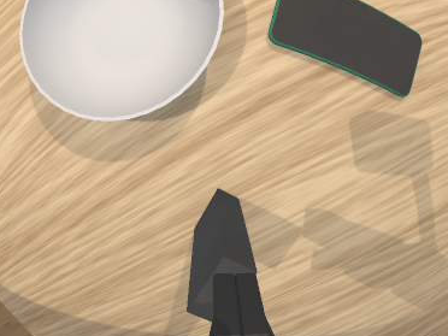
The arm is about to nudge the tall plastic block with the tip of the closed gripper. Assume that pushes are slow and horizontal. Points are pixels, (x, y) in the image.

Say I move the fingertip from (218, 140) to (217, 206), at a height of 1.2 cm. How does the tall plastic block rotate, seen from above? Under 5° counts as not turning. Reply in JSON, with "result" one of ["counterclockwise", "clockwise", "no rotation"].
{"result": "no rotation"}

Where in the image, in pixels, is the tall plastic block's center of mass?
(217, 244)

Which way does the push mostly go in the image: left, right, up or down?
down
